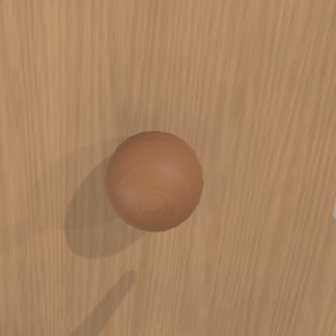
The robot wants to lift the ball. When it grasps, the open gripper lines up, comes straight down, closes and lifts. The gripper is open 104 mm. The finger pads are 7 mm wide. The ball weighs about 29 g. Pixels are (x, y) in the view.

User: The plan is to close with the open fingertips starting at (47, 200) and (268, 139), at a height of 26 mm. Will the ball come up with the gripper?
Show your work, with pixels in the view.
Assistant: Way in: clear.
The fingers overlap it by 19 mm from their tips.
Width at the pads: 43 mm
Once gripped, the pads press on it about 15° from head-on.
Weight: about 29 g
Center of mass: (154, 179), 6 mm horizontally from the middle of where it's gripped
The pads can hold that.
Answer: Yes
